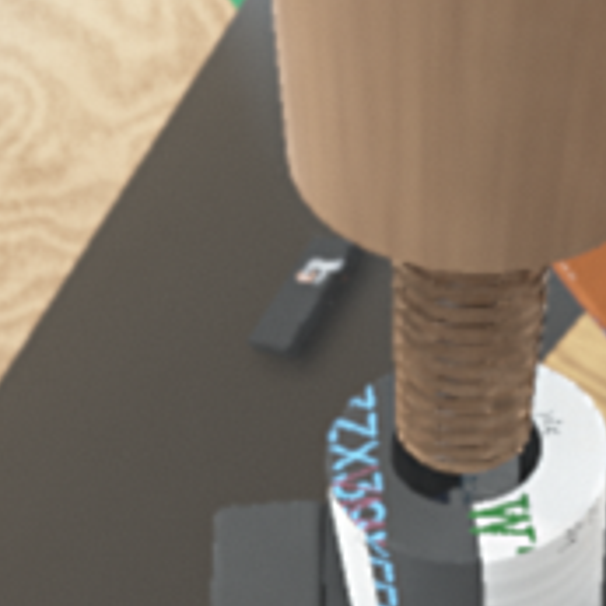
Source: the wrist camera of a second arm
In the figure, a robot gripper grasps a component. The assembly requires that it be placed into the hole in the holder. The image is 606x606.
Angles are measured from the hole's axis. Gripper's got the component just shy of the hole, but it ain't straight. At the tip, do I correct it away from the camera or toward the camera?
Toward
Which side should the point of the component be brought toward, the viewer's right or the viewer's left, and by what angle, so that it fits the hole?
The viewer's right, 4°
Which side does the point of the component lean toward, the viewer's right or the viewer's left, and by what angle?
The viewer's left, 4°
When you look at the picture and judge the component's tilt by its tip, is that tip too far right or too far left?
The tip is too far left.
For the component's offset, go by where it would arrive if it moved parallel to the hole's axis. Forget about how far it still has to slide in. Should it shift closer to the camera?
Yes
